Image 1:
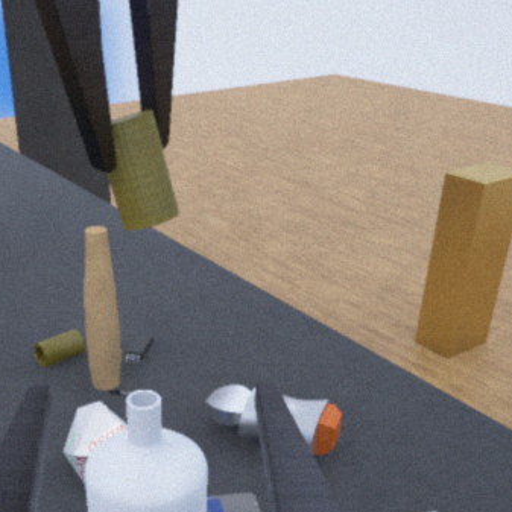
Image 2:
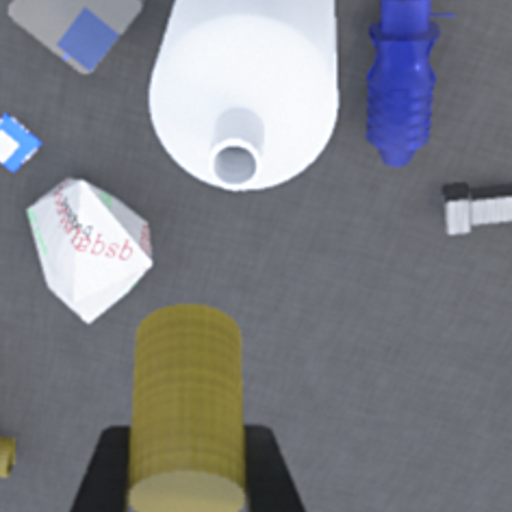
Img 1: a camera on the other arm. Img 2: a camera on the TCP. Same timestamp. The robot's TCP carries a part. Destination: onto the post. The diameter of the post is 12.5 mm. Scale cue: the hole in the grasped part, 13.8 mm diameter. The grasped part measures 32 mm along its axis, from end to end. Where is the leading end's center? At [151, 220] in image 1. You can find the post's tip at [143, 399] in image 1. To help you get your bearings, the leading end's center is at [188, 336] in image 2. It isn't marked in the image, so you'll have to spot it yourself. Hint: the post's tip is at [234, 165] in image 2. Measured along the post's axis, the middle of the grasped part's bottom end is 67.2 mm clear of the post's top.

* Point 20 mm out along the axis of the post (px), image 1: [141, 351]
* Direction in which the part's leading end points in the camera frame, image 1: [0.26, 0.89, 0.38]
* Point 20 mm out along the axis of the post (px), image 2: [228, 211]
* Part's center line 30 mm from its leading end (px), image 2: [186, 490]
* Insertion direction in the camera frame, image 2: [0.08, -0.65, 0.76]
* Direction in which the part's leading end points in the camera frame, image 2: [0.00, -0.82, 0.57]
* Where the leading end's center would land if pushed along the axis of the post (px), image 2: [218, 153]
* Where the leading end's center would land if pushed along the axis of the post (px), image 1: [156, 398]

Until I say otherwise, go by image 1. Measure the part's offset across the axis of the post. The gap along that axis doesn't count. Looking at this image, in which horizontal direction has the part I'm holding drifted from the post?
To the right.

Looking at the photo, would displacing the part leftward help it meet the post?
Yes

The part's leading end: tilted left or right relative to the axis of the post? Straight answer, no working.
Right

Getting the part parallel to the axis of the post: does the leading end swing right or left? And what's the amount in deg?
Left, 14.1°

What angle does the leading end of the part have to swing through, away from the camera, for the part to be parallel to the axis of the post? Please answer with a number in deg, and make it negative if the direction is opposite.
+7.3

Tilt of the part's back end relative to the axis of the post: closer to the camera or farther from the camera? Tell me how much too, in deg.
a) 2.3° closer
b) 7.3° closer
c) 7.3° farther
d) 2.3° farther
c

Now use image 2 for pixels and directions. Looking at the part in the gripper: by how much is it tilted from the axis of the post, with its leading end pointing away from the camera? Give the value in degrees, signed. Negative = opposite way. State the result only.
-14.4
